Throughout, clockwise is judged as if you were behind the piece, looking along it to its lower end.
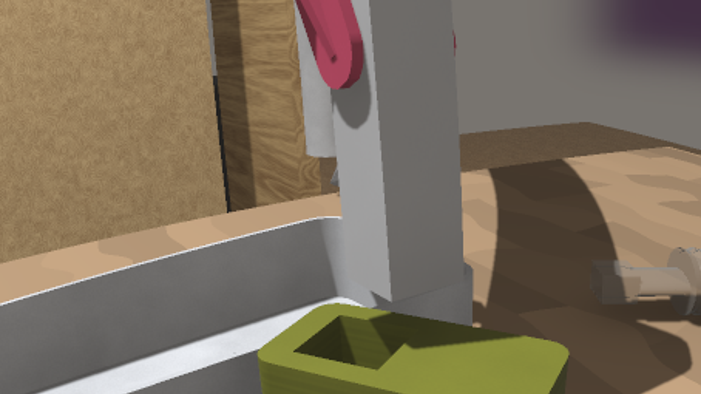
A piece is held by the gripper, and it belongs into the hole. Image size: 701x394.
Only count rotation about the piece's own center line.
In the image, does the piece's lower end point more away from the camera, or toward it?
Away
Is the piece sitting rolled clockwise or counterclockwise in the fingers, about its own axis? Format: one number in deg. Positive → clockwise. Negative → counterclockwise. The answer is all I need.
0
